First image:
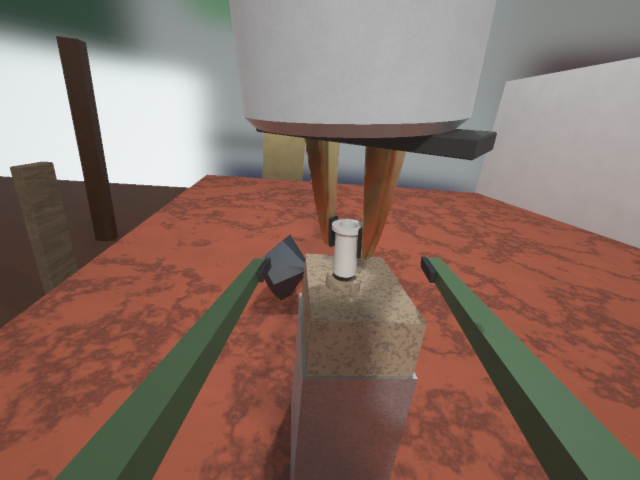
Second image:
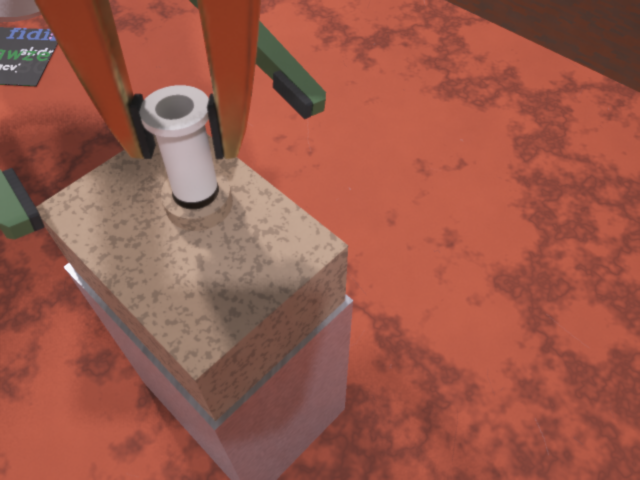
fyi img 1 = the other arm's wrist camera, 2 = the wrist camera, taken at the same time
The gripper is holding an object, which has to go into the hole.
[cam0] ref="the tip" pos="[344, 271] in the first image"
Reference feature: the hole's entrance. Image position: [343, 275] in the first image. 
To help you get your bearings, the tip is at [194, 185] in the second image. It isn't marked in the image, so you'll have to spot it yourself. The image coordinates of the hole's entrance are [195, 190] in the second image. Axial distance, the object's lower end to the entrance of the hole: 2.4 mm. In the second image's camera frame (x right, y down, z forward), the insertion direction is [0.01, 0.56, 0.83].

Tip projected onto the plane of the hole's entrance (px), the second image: [196, 191]
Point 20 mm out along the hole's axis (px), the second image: [180, 136]
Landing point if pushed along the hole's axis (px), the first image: [343, 275]
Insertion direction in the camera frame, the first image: [-0.09, 0.93, 0.36]
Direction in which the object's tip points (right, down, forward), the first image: [-0.04, 0.91, 0.42]
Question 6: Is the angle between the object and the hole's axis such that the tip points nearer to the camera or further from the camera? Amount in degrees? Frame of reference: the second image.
Nearer, 5°
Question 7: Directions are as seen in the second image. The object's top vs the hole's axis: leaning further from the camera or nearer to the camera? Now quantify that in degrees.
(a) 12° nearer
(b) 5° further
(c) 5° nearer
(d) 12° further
b
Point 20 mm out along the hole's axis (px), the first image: [348, 239]
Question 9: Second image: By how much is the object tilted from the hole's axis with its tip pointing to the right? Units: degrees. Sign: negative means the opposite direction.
-1
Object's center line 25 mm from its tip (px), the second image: [174, 107]
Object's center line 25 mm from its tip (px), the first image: [348, 225]
